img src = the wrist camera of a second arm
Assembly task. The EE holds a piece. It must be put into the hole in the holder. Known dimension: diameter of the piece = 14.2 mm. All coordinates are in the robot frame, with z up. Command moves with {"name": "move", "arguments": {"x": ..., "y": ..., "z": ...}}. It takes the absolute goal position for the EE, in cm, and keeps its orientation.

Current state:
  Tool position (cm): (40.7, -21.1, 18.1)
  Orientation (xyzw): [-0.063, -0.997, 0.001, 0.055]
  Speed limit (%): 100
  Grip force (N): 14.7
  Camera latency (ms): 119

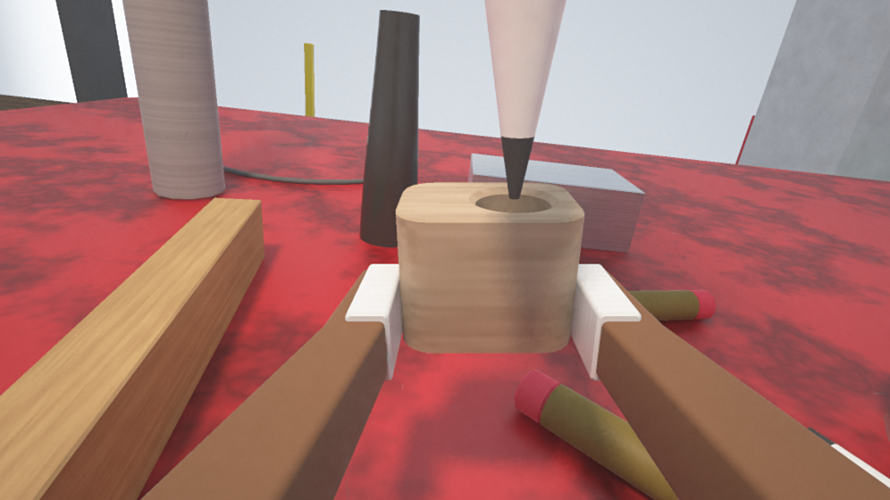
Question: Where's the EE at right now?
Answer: (40.7, -21.1, 18.1)
